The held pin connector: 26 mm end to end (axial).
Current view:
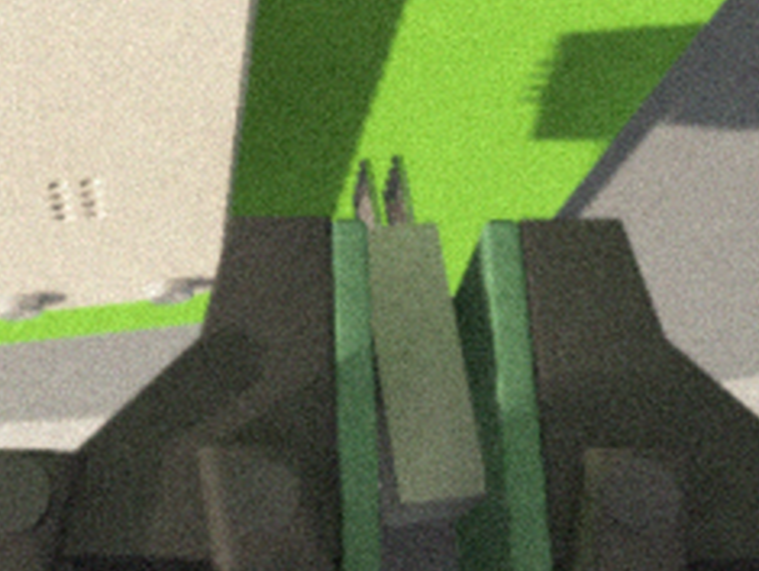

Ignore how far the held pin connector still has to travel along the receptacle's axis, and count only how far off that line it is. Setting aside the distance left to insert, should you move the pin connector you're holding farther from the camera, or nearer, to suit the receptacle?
Farther
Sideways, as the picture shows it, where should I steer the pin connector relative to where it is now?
Further left
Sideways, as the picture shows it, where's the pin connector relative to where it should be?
Too far right
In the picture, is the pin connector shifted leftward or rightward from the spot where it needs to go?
It's shifted rightward.
